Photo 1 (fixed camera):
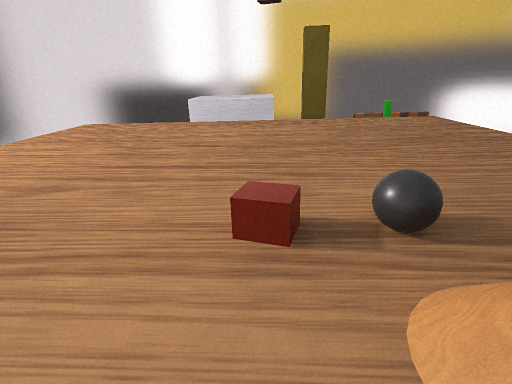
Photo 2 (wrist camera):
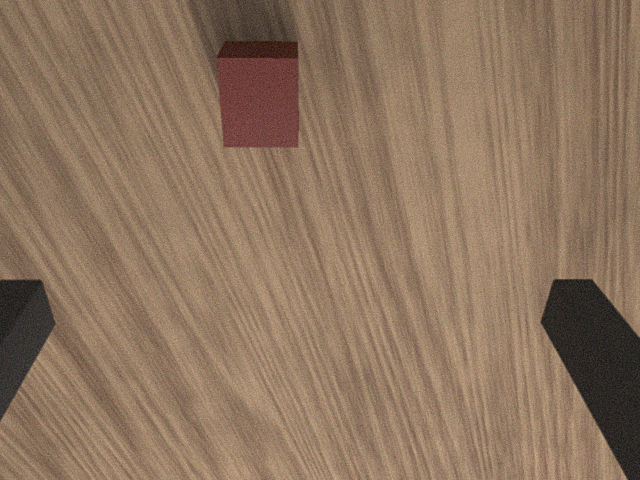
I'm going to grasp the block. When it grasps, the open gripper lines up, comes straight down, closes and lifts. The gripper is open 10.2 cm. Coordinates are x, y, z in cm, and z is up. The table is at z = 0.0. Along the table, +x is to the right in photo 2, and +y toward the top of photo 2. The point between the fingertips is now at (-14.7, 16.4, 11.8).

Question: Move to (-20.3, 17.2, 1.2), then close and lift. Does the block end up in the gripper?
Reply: No.
